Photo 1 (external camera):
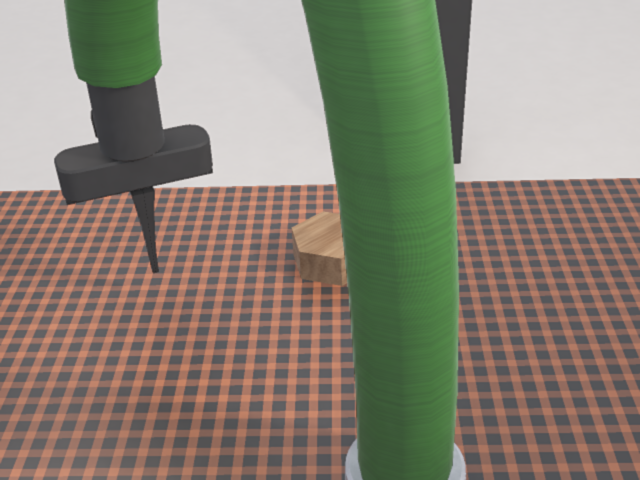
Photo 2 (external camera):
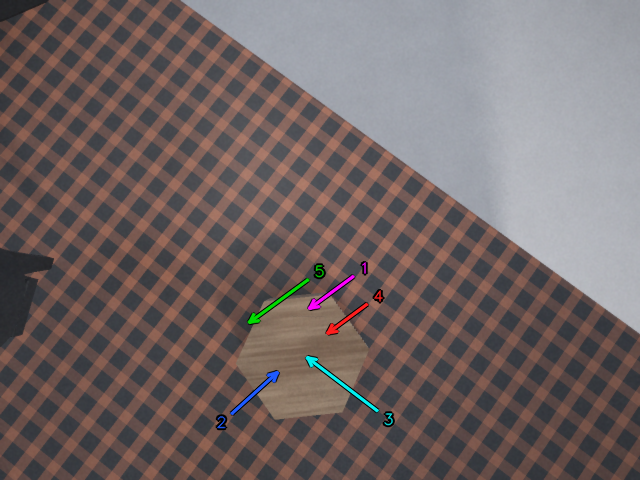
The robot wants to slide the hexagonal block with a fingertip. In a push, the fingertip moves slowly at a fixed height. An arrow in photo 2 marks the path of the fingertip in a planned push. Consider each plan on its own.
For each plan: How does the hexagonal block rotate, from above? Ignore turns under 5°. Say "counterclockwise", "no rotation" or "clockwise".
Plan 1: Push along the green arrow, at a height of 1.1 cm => counterclockwise
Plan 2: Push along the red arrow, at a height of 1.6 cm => no rotation
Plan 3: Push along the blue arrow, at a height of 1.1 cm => no rotation
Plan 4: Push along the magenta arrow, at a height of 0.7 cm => counterclockwise
